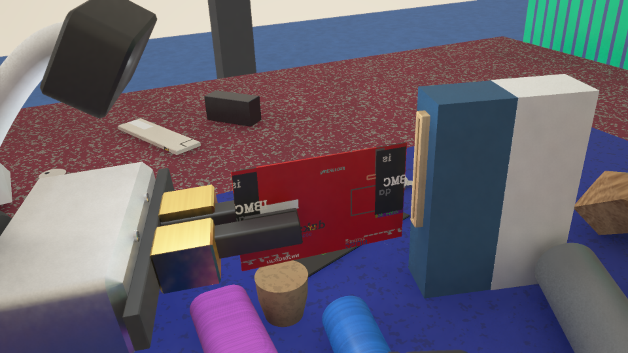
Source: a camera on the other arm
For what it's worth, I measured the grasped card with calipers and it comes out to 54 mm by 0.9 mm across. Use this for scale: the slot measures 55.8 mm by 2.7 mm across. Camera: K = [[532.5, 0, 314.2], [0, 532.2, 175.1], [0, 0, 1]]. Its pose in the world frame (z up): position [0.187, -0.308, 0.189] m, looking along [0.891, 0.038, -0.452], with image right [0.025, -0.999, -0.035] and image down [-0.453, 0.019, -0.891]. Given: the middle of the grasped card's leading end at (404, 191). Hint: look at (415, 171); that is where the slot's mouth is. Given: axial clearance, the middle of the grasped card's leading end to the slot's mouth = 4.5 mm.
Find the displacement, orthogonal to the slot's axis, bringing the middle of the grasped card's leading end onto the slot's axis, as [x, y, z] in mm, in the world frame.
[-2.6, -0.5, 11.8]
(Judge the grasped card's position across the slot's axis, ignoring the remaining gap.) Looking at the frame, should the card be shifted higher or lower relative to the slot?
Higher
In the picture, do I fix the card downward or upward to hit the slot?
Fix it upward in the picture.
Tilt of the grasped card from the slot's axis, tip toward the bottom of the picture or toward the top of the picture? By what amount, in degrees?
up, 4 degrees
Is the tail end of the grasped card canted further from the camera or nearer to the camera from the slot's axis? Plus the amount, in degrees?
nearer, 9 degrees
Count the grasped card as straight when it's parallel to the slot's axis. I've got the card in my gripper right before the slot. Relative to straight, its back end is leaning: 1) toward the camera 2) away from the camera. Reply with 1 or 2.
1
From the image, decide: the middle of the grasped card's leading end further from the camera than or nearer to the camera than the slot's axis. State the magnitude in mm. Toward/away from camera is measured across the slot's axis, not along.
further, 8.0 mm
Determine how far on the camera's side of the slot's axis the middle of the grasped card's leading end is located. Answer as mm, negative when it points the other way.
-8.0
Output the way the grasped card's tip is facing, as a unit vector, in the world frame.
[0.34, -0.94, -0.01]
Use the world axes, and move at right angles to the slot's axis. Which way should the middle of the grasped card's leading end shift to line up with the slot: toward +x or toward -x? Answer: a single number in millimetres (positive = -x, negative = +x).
2.6
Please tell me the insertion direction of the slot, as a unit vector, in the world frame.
[0.18, -0.98, 0.00]
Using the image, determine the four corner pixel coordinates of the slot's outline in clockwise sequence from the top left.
(417, 117), (419, 119), (413, 221), (412, 218)
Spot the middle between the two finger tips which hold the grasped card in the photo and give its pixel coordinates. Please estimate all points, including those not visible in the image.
(297, 215)
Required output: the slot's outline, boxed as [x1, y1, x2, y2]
[412, 117, 419, 221]
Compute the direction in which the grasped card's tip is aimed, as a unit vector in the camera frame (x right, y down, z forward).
[0.95, -0.17, 0.27]
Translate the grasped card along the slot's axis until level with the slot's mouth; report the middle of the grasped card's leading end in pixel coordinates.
(412, 190)
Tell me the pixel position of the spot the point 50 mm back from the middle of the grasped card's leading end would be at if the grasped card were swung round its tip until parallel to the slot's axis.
(306, 201)
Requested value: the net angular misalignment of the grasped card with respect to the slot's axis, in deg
10 degrees
